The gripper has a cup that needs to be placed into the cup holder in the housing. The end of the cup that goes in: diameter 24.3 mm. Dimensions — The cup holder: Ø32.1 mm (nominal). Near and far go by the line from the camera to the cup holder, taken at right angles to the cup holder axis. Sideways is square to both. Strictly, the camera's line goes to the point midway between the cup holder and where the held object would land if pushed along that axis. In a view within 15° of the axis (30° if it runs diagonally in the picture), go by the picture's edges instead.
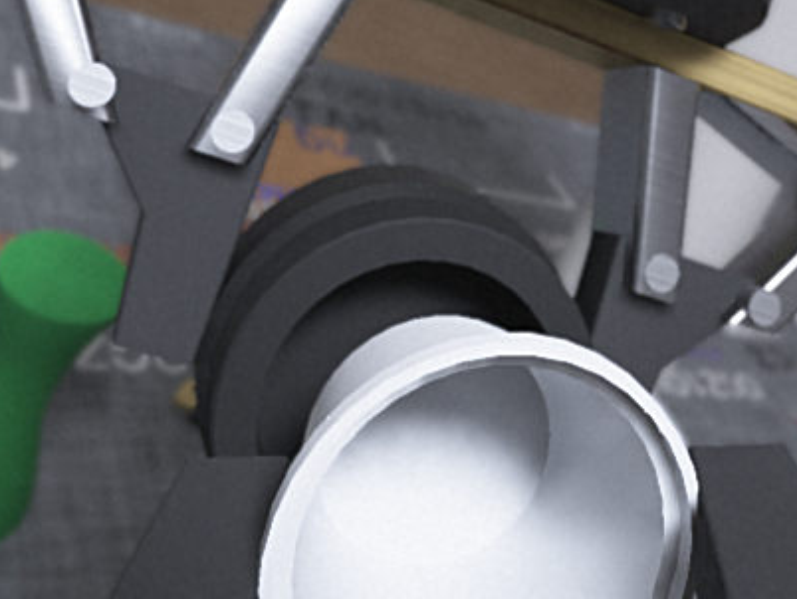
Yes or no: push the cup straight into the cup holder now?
Yes. It's lined up and straight, so slide it straight in.

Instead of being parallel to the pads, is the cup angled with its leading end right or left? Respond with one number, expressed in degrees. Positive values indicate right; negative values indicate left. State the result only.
-14

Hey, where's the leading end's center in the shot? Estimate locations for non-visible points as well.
(434, 443)

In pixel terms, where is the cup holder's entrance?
(414, 412)

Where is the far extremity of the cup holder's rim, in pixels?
(474, 540)

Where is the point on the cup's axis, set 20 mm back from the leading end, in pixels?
(486, 553)

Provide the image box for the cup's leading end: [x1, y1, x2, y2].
[303, 317, 556, 570]

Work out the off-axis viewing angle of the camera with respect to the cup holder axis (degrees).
25°

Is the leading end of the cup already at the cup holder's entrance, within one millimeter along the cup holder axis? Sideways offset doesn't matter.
No

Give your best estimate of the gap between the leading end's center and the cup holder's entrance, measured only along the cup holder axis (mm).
10.9 mm

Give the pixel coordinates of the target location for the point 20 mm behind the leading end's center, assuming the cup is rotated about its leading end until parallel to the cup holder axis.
(486, 553)

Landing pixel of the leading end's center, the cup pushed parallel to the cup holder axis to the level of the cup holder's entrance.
(412, 398)

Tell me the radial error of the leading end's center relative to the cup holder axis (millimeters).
1.5 mm
